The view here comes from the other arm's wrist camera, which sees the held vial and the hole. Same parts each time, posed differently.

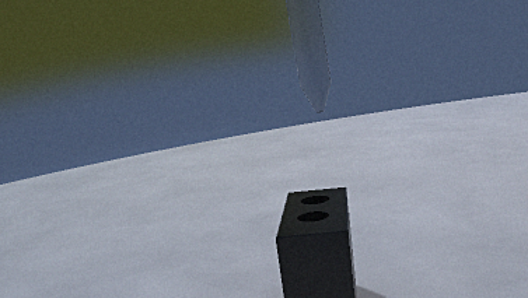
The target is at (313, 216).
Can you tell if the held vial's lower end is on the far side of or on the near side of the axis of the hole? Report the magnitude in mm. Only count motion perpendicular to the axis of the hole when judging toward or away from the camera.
4.9 mm to the far side
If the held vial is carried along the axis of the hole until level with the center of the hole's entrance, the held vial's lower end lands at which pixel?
(330, 210)

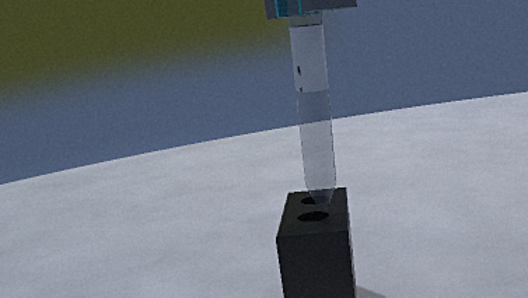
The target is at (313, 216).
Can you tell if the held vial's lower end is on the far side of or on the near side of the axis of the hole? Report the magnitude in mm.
0.7 mm to the far side
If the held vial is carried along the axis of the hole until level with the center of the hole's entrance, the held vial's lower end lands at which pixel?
(323, 214)

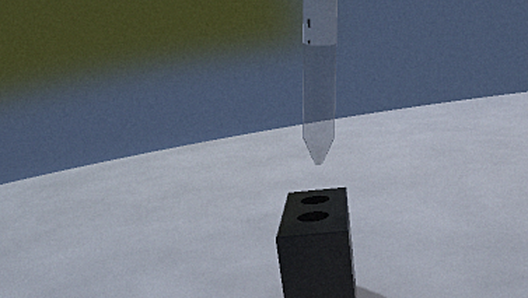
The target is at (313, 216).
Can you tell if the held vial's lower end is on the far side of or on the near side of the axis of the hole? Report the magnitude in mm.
2.9 mm to the far side
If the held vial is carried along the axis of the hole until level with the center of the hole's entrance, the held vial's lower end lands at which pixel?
(323, 213)

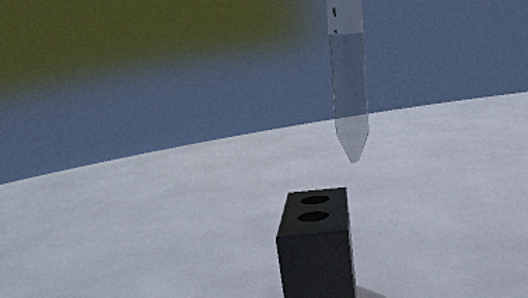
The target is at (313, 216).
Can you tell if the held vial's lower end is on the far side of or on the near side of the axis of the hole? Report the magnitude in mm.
7.3 mm to the near side
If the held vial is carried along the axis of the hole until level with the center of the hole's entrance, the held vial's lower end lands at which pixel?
(359, 217)

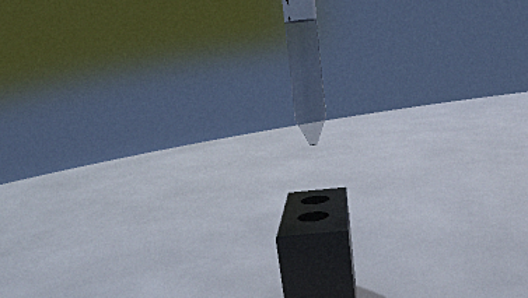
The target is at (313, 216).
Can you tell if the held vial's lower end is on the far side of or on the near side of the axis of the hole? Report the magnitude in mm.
2.4 mm to the far side
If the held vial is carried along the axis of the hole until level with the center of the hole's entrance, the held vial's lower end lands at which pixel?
(321, 213)

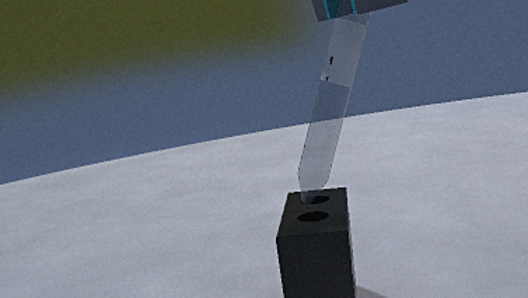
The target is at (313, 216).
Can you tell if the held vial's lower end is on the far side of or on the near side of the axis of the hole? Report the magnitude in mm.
0.6 mm to the near side
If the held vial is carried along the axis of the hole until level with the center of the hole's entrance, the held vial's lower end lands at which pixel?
(307, 217)

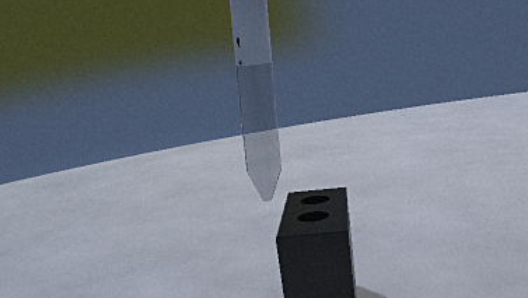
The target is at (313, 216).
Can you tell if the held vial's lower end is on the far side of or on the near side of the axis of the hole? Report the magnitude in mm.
23.2 mm to the near side
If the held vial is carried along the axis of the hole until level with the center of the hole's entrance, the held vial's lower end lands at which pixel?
(273, 241)

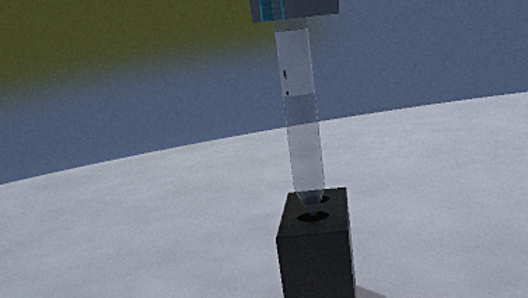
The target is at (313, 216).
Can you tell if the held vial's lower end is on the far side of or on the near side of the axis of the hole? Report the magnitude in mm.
0.0 mm
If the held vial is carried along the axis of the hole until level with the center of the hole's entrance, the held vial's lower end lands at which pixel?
(313, 216)
